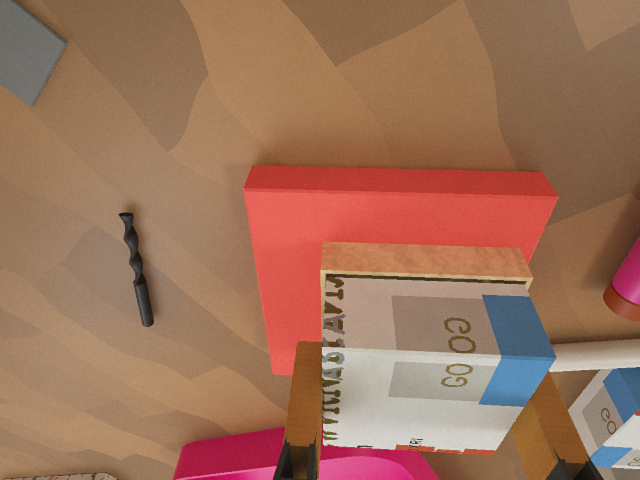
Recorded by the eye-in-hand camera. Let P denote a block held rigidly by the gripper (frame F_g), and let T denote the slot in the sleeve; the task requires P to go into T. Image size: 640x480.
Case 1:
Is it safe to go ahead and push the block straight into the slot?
Yes. It's lined up and straight, so guide it straight in.
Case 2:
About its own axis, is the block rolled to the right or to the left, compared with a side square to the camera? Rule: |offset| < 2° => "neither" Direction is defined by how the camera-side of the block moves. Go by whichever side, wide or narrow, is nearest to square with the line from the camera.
right
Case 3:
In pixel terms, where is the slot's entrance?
[411, 337]
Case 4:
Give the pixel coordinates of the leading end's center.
[410, 337]
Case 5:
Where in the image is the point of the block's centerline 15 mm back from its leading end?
[416, 377]
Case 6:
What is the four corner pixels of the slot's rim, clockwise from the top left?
[325, 273], [526, 281], [477, 386], [325, 378]
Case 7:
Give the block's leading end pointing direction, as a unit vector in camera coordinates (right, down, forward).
[0.06, -0.65, 0.76]
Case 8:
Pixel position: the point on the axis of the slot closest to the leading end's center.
[411, 337]
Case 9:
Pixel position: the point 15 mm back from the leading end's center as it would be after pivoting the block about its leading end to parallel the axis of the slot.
[415, 377]
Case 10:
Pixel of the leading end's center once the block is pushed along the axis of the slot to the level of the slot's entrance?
[410, 337]
